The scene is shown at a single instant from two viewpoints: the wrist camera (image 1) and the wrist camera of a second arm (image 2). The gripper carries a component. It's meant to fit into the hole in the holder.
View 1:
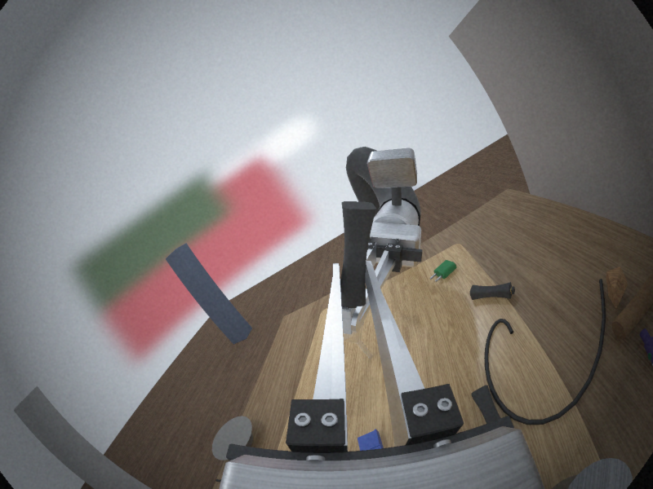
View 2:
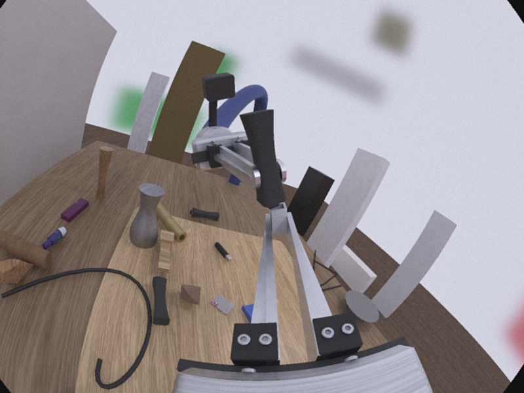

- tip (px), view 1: (350, 304)
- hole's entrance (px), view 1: (344, 305)
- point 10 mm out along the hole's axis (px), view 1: (344, 294)
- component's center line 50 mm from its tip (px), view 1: (356, 240)
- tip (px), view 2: (272, 205)
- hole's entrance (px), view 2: (277, 206)
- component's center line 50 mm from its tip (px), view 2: (261, 144)
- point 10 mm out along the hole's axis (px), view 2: (277, 194)
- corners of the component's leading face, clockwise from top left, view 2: (265, 205), (274, 201), (279, 205), (270, 209)
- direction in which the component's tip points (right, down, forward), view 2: [0.18, 0.87, 0.45]
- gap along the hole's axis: 1.2 mm
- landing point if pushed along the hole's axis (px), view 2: (272, 206)
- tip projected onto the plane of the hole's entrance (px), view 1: (350, 305)
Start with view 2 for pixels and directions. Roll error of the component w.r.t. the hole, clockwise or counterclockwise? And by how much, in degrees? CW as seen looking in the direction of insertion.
Hard to tell from this view: somewhere between 4 deg counterclockwise and 33 deg counterclockwise. I'd look again from closer, or from another side.
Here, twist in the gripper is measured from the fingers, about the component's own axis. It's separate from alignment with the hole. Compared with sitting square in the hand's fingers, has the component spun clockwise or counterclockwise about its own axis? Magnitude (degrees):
Can't tell exactly from this view: somewhere between 14 deg clockwise and 14 deg counterclockwise. A closer look or another angle would help.
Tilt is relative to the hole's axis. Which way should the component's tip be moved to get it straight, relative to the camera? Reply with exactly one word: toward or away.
toward
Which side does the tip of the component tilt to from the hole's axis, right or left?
right
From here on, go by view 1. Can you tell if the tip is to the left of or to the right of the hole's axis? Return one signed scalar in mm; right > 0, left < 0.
4.4
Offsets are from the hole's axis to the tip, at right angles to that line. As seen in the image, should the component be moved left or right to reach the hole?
Left
